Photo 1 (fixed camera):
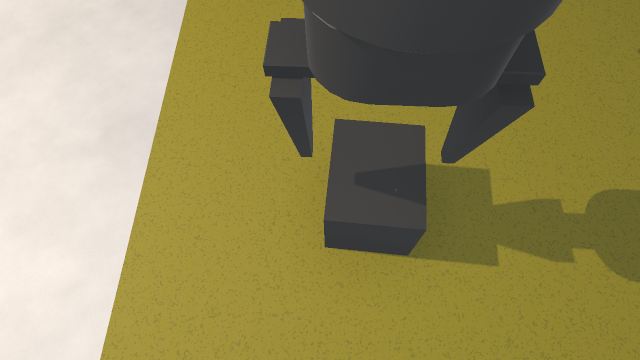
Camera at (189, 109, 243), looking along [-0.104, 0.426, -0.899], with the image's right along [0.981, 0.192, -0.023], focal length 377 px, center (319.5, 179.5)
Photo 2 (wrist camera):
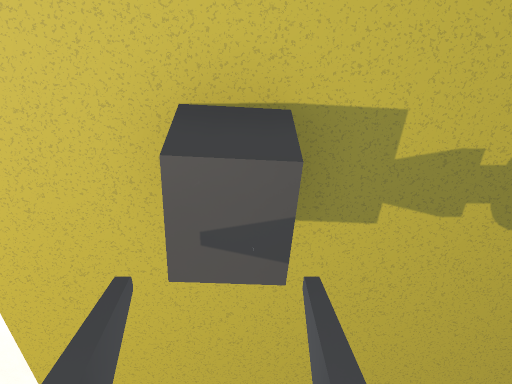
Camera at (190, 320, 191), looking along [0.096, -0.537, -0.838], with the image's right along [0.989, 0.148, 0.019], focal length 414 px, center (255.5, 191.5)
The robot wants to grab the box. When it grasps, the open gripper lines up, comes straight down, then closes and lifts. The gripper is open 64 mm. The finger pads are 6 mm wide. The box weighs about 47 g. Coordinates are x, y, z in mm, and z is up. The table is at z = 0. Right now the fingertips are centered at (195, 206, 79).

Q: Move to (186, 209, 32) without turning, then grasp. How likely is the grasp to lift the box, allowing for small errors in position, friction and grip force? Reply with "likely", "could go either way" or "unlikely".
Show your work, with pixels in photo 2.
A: Open fingertips: (136, 201) and (275, 202)
Their height above the table: 32 mm
Way in: a finger hits the box at (288, 224).
Answer: unlikely

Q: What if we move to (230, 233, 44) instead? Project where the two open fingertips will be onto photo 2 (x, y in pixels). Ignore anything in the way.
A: (237, 183) and (389, 184)

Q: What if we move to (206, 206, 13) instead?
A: (183, 189) and (308, 189)

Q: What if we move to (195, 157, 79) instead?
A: (133, 361) and (279, 361)

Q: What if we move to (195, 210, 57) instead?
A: (145, 235) and (300, 235)
